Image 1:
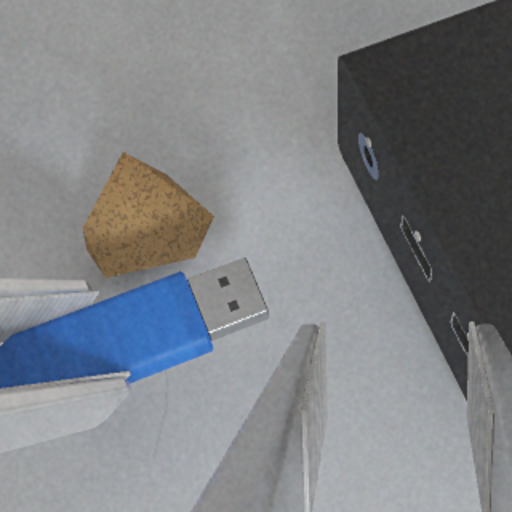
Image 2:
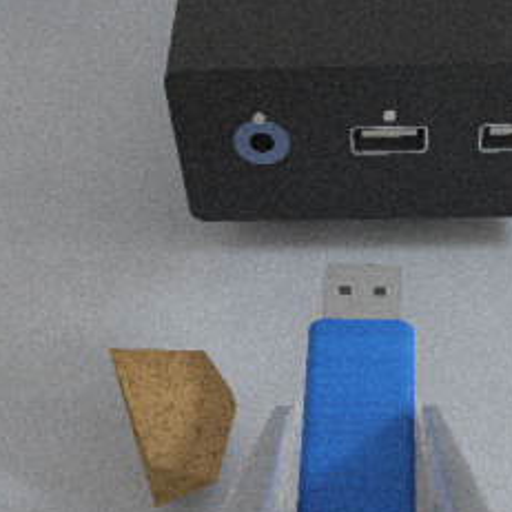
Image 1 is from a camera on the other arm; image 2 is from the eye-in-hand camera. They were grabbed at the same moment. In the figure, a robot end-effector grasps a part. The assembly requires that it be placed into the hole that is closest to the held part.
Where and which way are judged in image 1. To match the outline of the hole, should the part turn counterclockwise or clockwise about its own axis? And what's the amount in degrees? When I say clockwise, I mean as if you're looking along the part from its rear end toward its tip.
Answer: counterclockwise, 1 degree
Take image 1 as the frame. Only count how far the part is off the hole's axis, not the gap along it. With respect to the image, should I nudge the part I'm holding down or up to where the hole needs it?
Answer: down
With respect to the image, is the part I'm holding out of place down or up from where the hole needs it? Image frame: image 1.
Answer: up
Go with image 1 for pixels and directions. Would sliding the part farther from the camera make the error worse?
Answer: Yes
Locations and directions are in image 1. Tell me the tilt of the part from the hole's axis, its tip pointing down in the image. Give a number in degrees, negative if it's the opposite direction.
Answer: 1
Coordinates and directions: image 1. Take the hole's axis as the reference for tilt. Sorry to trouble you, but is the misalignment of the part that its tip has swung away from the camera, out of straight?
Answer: No
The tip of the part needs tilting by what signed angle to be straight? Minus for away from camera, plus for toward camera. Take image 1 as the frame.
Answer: -2°
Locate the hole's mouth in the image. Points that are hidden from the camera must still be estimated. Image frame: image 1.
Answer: (416, 248)
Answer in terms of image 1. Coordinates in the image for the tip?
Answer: (258, 287)
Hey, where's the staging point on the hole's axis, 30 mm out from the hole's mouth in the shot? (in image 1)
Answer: (273, 305)
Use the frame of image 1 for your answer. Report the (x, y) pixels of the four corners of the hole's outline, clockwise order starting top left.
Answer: (403, 215), (431, 270), (429, 281), (401, 228)
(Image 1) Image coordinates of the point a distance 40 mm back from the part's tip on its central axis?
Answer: (56, 364)
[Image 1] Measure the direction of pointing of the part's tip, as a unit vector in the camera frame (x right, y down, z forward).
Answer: [0.92, -0.37, 0.13]
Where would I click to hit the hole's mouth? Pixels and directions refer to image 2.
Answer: (389, 140)
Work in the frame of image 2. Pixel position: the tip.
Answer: (363, 272)
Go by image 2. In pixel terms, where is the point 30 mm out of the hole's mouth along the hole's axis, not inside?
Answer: (392, 266)
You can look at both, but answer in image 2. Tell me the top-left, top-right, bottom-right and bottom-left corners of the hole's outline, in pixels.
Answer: (352, 128), (425, 127), (424, 150), (353, 152)
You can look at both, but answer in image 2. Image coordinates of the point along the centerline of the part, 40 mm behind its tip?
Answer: (356, 491)
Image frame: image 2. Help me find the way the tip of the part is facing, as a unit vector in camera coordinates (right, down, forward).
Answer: [0.04, -0.85, 0.53]
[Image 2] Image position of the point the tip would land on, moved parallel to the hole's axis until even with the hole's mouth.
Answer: (362, 140)
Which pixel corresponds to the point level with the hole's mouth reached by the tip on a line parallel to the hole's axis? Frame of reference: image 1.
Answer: (406, 229)
